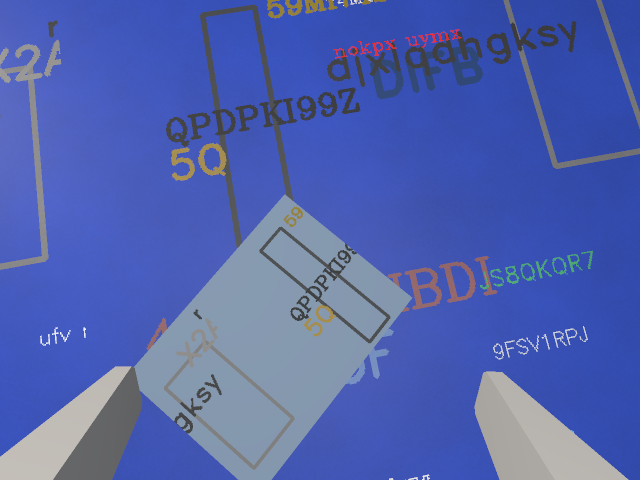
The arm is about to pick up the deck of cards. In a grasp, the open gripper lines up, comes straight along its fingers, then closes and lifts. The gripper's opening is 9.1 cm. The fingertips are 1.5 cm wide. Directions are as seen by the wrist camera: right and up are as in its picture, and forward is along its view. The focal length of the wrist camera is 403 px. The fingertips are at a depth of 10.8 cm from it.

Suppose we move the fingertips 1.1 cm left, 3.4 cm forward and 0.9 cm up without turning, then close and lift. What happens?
A finger hits the deck of cards on the way in.

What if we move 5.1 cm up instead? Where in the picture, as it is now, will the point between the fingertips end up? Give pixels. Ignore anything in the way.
(309, 196)

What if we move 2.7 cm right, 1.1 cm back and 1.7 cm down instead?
(419, 475)

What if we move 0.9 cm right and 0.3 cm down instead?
(344, 398)

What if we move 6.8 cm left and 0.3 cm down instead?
(55, 397)
